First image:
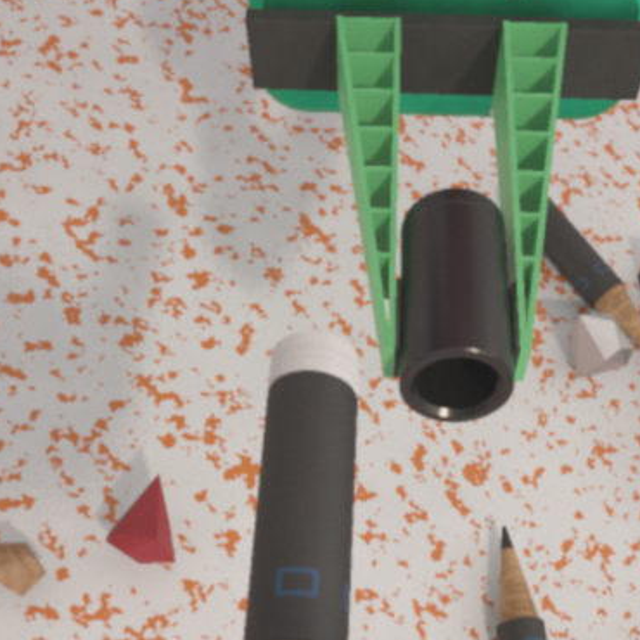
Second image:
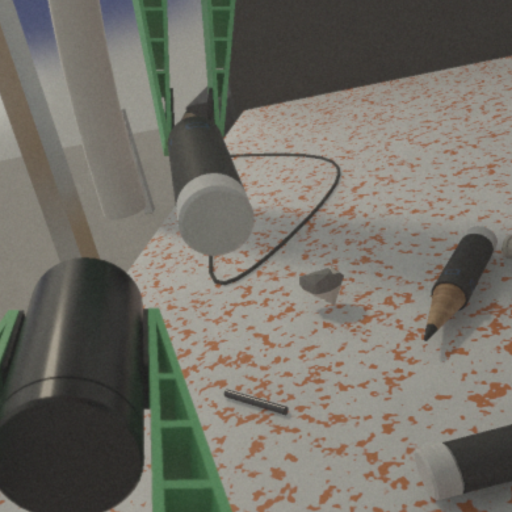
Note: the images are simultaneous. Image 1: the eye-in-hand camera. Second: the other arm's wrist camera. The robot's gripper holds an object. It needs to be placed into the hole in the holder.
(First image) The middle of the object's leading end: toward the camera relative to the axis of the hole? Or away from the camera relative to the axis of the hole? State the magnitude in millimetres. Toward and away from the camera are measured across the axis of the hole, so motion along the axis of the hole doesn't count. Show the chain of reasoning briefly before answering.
The first image: leading end at [315, 358], hole at [456, 388]
The second image: leading end at [216, 223], hole at [87, 307]
Let g be the gap along the axis, d the offset away from the first image's camera, and s the offset to the right in the first image
s ≈ -30.6 mm
In the first image it looks -7.2 mm out along the axis: 0.78 g + 0.63 d + 0.06 s = -7.2
In the second image it looks 23.3 mm out along the axis: 0.51 g - 0.85 d - 0.13 s = 23.3
Solving: g = 7.7 mm, d = -18.1 mm
Final answer: toward, 18.1 mm

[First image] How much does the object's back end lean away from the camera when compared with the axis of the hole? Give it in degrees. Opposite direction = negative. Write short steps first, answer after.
Leading end at [315, 358]
50 mm back along its center line: [300, 575]
If it were straight, that would be at [300, 575]
The difference has a component of 0.0 px toward the camera
At about 2.56 px/mm, that's 0.0 / 2.56 = 0.0 mm
Its back end leans asin(0.0 / 50) = 0° that way
Final answer: 0
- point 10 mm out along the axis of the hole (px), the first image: [457, 424]
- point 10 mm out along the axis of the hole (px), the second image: [90, 286]
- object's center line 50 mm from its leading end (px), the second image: [199, 158]
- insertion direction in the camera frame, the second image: [0.01, 0.38, -0.92]
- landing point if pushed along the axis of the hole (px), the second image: [220, 236]
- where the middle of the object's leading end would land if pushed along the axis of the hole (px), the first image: [317, 330]

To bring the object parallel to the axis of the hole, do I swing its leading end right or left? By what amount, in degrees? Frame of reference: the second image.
0°
